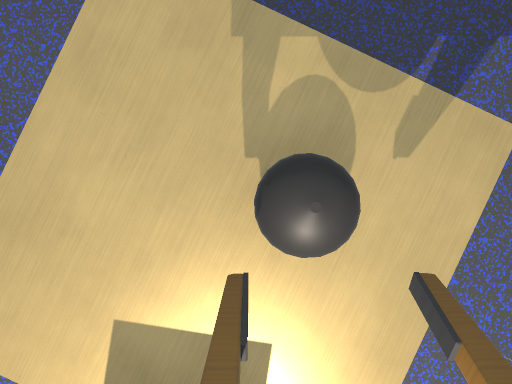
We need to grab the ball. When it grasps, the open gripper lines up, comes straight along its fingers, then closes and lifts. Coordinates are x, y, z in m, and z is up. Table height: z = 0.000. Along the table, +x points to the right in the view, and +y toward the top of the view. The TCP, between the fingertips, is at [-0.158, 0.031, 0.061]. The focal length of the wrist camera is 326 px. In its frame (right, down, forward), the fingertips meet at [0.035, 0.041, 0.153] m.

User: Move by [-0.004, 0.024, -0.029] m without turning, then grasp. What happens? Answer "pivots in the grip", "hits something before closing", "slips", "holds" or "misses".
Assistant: holds

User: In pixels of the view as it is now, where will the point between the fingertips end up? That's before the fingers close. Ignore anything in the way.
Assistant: [310, 223]

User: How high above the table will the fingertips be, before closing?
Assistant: 0.032 m
